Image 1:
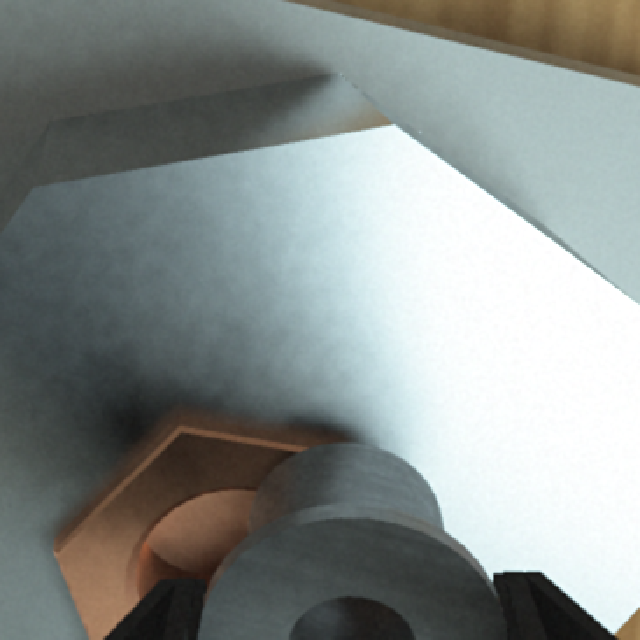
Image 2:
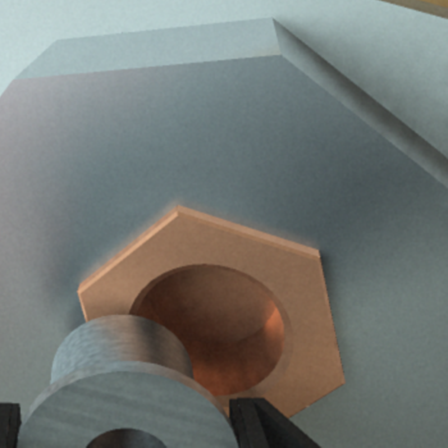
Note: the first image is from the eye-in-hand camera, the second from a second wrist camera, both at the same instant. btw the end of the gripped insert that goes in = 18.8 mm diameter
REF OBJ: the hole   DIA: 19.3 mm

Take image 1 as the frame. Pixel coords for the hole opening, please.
[232, 579]

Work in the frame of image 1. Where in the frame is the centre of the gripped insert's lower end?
[345, 527]

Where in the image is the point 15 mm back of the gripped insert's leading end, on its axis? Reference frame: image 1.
[350, 631]

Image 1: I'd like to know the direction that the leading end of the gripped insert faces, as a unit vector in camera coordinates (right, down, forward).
[0.07, -0.31, 0.95]

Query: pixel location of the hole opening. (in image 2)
[208, 337]

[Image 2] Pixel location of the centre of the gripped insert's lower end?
[121, 376]

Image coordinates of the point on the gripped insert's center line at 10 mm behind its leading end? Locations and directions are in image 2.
[124, 425]

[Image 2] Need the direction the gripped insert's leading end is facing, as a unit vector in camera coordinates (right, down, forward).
[0.07, -0.31, 0.95]

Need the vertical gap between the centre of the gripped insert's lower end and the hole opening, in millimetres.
1.7 mm

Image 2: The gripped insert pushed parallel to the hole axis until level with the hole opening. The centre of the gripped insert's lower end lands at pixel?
[123, 368]

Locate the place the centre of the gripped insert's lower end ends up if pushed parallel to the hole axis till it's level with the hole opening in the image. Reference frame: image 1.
[341, 517]

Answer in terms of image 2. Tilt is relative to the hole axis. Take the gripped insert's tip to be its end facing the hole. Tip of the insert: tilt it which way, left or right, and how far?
9.5° to the right

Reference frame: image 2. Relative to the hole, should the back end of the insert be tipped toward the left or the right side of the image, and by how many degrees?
Toward the left side, 9.5 degrees

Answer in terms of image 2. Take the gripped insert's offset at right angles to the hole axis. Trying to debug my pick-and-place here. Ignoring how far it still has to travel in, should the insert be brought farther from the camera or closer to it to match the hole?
Closer
